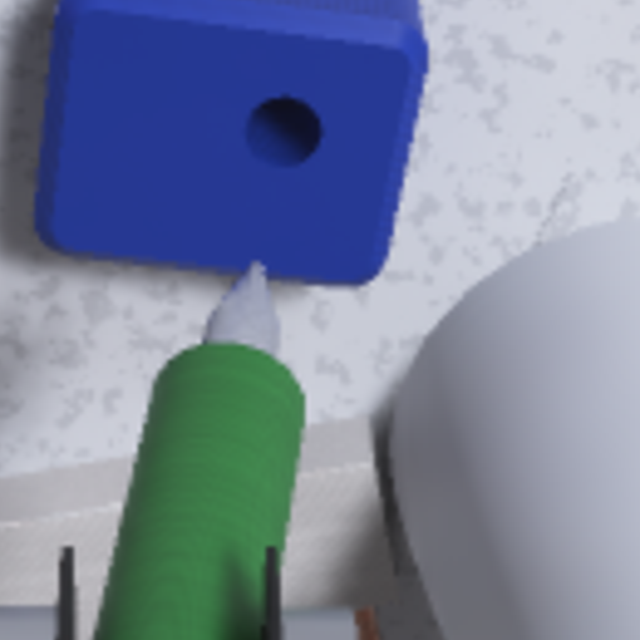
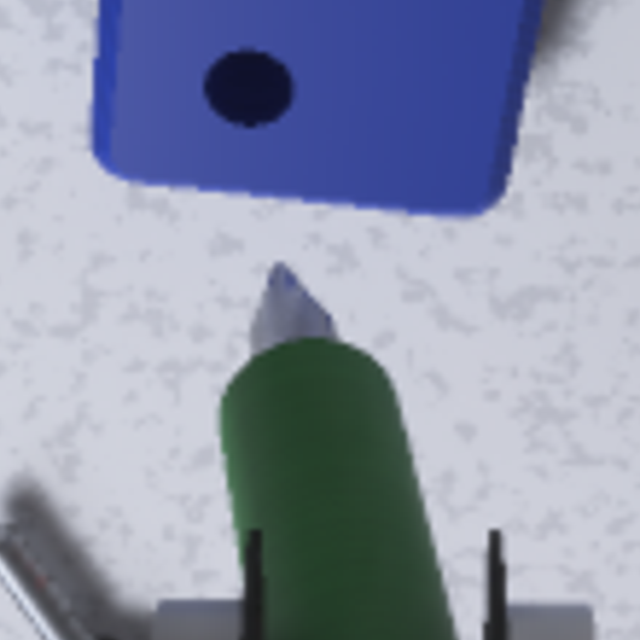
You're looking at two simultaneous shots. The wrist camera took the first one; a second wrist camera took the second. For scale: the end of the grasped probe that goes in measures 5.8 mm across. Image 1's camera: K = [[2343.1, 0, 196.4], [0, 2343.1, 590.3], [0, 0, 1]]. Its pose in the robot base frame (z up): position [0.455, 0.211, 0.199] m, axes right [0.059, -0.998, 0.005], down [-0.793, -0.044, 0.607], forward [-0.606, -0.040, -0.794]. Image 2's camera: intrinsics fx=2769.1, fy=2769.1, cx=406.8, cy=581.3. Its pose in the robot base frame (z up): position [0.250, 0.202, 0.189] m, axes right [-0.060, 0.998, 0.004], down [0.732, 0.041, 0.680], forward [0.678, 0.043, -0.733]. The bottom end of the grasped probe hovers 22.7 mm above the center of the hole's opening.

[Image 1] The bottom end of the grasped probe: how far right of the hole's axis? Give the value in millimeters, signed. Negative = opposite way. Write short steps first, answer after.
Tip at (256, 265), hole at (283, 132)
Gap along the axis ≈ 22.7 mm
Pushed straight in, it lands at (249, 135)
Its miss has a component of 33.5 px left
Scale that way ≈ 11.53 px/mm
Offset = 33.5 / 11.53 = 2.9 mm
Answer: -2.9
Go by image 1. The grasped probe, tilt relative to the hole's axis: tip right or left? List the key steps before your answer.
Tip at (256, 265)
30 mm back along its center line: (207, 510)
If it were straight, that would be at (267, 482)
The difference has a component of 62.2 px left
At about 14.42 px/mm, that's 62.2 / 14.42 = 4.3 mm
Its back end leans asin(4.3 / 30) = 8° that way, so its tip points right
Answer: right
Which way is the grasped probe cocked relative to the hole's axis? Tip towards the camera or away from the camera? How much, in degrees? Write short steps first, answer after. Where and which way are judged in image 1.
If it were straight, the grasped probe would be seen about 30° from end-on
It's seen about 35° from end-on
Its back end leans 35 - 30 = 5° away from the camera, so its tip points towards the camera
Answer: 5 degrees towards
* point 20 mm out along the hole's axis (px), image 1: (291, 245)
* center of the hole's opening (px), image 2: (249, 88)
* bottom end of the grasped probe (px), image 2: (278, 268)
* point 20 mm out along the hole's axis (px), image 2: (238, 248)
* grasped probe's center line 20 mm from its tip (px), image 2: (312, 432)
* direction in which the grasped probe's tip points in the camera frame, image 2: [-0.14, -0.60, 0.78]
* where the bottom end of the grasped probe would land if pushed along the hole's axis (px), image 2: (287, 85)
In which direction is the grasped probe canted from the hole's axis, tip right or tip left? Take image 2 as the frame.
left
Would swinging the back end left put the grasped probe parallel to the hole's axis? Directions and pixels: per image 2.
yes
